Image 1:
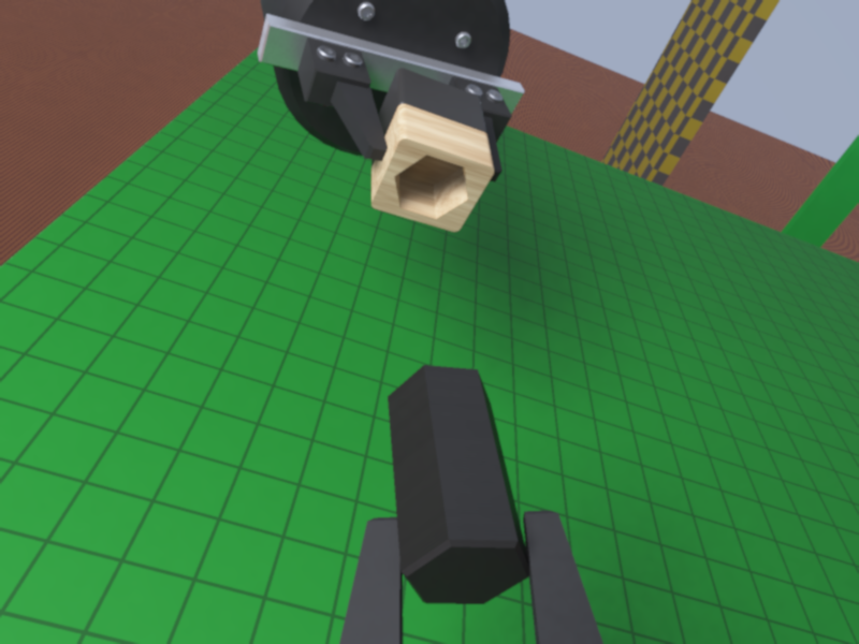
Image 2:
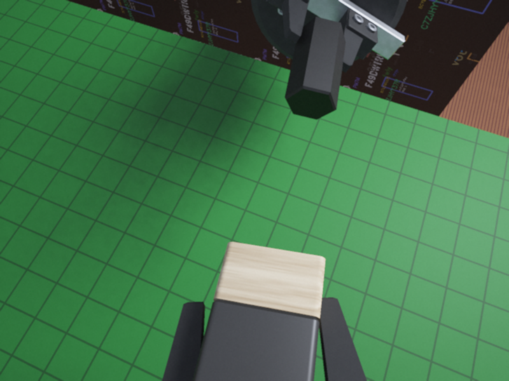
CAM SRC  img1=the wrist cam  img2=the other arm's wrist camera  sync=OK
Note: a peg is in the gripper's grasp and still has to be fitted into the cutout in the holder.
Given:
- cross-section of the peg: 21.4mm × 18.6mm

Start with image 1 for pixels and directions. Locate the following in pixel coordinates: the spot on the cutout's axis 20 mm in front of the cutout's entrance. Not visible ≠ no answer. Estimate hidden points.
[436, 237]
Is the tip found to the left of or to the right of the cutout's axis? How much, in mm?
left, 2 mm
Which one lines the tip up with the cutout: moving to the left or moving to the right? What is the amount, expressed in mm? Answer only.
right, 2 mm
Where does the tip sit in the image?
[439, 397]
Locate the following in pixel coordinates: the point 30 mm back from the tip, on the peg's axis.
[461, 529]
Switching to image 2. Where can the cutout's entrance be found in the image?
[274, 266]
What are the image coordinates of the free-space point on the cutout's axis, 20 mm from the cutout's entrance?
[284, 210]
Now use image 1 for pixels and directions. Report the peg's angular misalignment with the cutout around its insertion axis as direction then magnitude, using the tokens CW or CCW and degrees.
CCW 10
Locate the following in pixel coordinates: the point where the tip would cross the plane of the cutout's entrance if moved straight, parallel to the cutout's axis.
[423, 182]
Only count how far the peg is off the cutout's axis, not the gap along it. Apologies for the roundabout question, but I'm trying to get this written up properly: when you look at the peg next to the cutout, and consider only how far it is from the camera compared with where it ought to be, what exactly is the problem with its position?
It's too close to the camera
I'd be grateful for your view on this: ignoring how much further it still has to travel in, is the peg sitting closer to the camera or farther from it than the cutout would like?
closer
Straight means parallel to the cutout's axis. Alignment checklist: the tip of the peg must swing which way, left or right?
right
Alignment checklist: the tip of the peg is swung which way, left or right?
left
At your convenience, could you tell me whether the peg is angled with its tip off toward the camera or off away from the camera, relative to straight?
Away
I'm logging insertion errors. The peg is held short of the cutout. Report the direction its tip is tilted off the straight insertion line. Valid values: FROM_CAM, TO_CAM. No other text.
FROM_CAM
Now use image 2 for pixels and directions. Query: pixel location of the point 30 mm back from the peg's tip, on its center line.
[319, 49]
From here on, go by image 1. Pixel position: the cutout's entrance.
[431, 188]
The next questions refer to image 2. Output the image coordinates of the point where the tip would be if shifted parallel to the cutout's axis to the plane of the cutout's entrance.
[285, 267]
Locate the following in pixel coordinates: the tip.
[310, 105]
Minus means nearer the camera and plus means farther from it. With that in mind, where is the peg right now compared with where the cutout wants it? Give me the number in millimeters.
-1 mm
